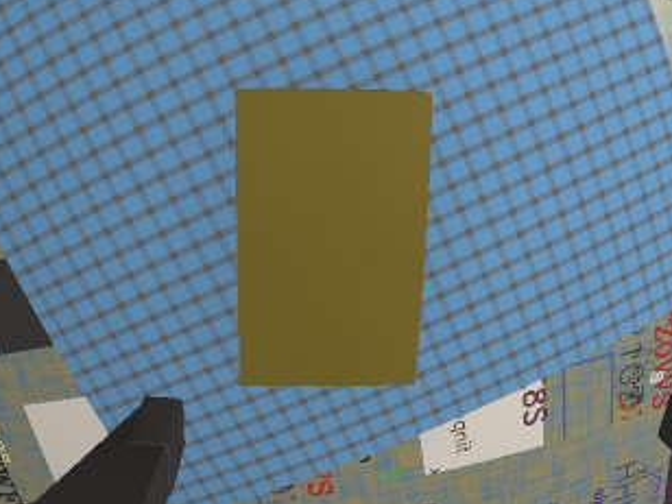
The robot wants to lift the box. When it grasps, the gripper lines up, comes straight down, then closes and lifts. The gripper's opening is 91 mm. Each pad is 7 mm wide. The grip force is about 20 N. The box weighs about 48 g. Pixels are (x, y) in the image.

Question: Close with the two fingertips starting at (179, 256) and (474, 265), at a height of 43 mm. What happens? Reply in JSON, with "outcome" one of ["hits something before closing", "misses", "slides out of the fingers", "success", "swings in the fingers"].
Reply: {"outcome": "misses"}
